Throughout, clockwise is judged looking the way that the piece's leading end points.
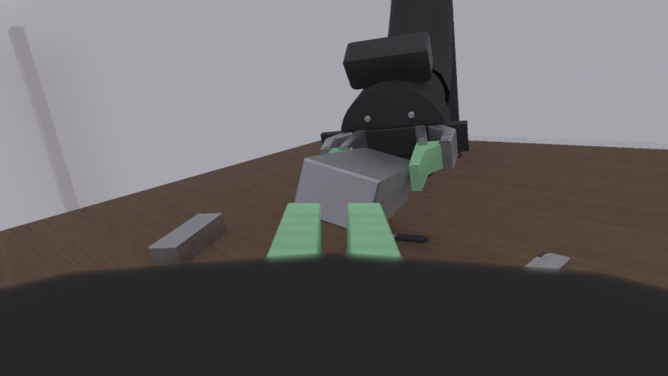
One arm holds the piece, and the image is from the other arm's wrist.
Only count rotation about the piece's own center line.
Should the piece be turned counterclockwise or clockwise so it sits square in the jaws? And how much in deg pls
Clockwise, 19°
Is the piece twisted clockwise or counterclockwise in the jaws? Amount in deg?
Counterclockwise, 19°
